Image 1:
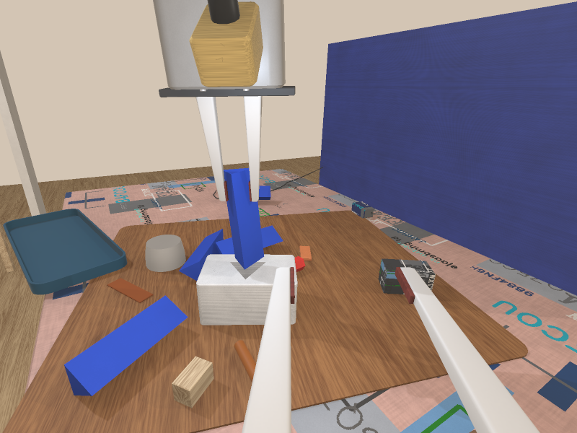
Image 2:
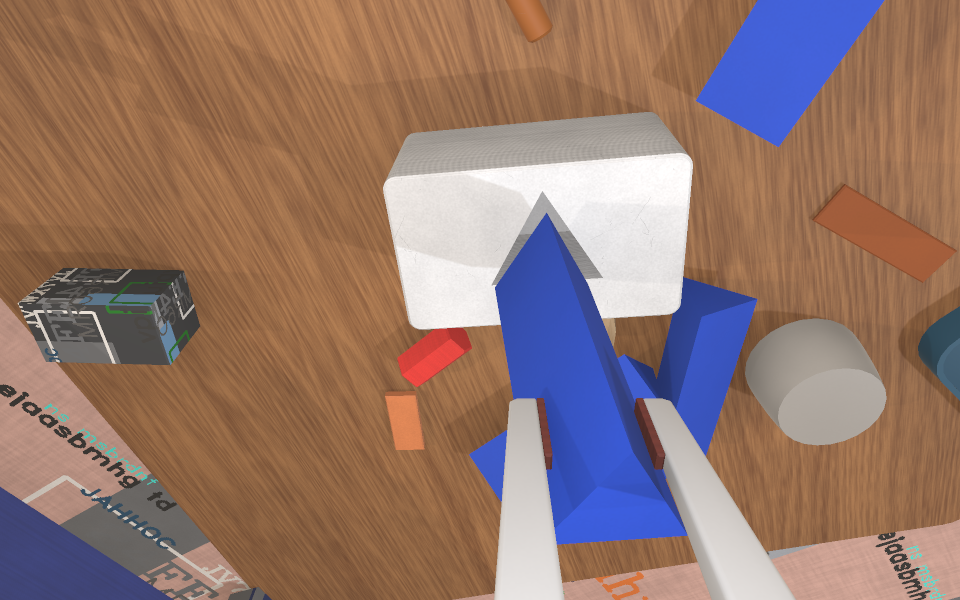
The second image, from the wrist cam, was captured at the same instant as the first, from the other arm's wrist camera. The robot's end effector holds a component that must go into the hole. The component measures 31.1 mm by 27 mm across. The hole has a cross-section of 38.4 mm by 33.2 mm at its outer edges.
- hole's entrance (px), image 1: [247, 267]
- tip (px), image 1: [248, 261]
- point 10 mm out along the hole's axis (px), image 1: [247, 259]
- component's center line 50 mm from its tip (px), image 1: [241, 215]
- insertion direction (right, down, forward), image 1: [-0.03, 0.93, 0.38]
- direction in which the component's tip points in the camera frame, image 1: [0.08, 0.94, 0.32]
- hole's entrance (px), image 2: [545, 253]
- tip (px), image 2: [543, 262]
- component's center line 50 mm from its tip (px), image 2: [574, 364]
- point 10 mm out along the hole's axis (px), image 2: [547, 267]
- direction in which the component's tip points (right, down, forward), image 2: [-0.07, -0.57, 0.82]
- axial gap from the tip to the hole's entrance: 7.8 mm
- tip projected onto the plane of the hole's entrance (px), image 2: [542, 251]
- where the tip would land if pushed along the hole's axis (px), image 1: [248, 267]
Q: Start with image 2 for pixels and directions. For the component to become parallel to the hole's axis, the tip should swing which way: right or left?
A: right
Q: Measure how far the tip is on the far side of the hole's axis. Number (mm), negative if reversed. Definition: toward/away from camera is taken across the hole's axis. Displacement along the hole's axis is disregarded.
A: -0.8
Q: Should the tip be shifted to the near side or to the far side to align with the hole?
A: far side
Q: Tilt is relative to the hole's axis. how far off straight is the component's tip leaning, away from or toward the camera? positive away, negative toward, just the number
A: -4°
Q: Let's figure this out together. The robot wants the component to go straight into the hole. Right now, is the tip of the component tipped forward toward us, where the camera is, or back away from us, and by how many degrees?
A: Forward toward us, 4 degrees.
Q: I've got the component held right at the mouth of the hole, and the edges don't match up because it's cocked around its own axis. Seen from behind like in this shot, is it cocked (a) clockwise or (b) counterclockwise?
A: a
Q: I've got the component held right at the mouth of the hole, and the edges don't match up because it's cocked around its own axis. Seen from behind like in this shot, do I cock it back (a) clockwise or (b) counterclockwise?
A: b
